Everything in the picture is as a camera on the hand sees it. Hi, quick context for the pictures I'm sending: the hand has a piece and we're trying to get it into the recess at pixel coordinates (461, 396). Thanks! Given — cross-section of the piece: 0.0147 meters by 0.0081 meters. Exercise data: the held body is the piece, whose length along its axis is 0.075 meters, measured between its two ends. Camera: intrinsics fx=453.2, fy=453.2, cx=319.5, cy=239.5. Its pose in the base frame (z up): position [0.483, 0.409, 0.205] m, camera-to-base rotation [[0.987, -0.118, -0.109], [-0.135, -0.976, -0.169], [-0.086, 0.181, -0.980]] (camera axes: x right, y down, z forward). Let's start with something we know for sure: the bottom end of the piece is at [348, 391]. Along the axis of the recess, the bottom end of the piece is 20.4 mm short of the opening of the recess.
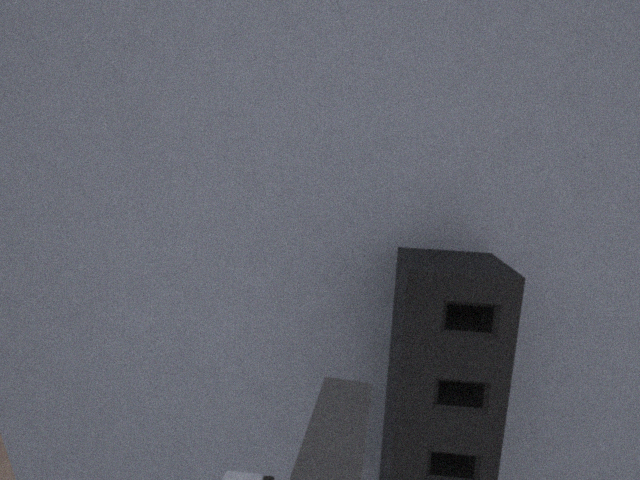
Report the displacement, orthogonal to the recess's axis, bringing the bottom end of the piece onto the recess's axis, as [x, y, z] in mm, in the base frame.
[37.4, -16.8, 0.0]
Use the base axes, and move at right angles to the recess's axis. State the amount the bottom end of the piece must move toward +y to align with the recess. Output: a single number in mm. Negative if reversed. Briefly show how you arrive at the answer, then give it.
Move to the right ≈ 35.9 mm, along [1.00, 0.08, 0.00]
Move away from the viewer ≈ 19.8 mm, along [0.08, -1.00, 0.00]
y: 35.9 × 0.08 + 19.8 × -1.0 = -16.9 mm
=> -16.9
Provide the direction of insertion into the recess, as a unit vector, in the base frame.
[0.00, 0.00, -1.00]
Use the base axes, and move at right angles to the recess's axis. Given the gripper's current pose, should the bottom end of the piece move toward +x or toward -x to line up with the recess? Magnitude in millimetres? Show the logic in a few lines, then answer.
Move to the right ≈ 35.9 mm, along [1.00, 0.08, 0.00]
Move away from the viewer ≈ 19.8 mm, along [0.08, -1.00, 0.00]
x: 35.9 × 1.0 + 19.8 × 0.08 = 37.5 mm
=> 37.5 mm +x
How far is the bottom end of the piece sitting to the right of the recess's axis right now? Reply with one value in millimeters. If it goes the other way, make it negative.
-35.9
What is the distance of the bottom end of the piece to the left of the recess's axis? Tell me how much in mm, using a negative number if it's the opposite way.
35.9
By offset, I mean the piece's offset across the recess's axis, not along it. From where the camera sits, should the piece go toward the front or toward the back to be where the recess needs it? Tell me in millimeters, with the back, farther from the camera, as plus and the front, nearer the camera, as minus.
+19.8 mm
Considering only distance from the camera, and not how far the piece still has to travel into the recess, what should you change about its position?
Move it farther from the camera
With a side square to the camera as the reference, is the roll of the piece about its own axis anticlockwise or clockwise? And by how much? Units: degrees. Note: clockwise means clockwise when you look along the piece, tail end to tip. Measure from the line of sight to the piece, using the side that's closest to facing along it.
8 degrees anticlockwise
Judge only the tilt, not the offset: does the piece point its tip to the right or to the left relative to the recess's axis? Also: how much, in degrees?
5 degrees right
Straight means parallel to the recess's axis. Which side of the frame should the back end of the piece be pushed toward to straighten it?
Right
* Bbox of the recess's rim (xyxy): [437, 382, 486, 411]
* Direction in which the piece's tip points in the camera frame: [0.18, -0.19, 0.97]
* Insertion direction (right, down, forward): [0.09, -0.18, 0.98]
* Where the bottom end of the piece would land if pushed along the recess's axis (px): [349, 361]
